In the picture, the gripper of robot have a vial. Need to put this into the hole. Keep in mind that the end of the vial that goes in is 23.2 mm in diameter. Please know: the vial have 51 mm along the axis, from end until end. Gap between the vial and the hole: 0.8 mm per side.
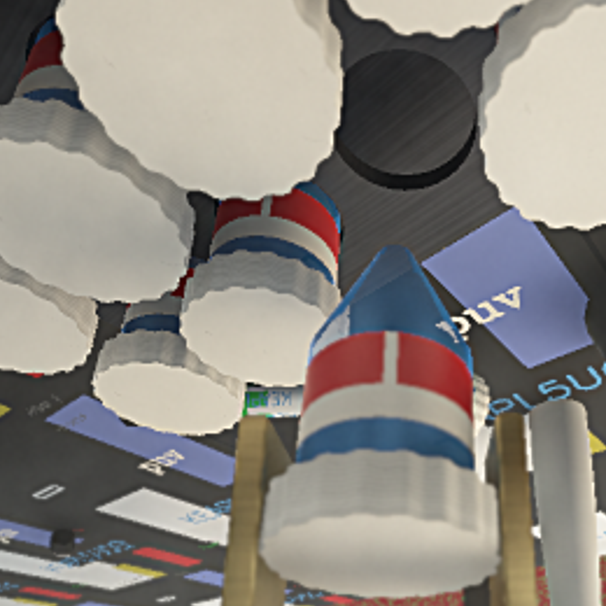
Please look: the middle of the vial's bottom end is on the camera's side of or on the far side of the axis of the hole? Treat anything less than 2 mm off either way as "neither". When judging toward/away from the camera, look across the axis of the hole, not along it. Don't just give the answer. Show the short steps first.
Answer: Tip at (395, 259), hole at (402, 127)
Gap along the axis ≈ 24.2 mm
Pushed straight in, it lands at (397, 152)
Its miss has a component of 24.8 px away from the camera
Scale that way ≈ 5.4 px/mm
Offset = 24.8 / 5.4 = 4.6 mm
Answer: far side

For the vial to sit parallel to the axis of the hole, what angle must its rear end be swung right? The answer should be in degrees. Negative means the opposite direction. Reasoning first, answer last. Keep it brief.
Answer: Tip at (395, 259)
50 mm back along its center line: (382, 555)
If it were straight, that would be at (388, 563)
The difference has a component of 5.9 px left
At about 8.05 px/mm, that's 5.9 / 8.05 = 0.7 mm
Its rear end leans asin(0.7 / 50) = 1° that way, so its tip points right
Answer: 1

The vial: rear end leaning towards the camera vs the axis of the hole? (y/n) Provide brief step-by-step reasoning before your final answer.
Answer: If it were straight, the vial would be seen about 46° from end-on
It's seen about 43° from end-on
Its rear end leans 46 - 43 = 3° towards the camera, so its tip points away from the camera
Answer: yes
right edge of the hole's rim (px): (476, 132)
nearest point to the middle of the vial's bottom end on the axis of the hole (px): (400, 237)
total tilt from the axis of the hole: 4°
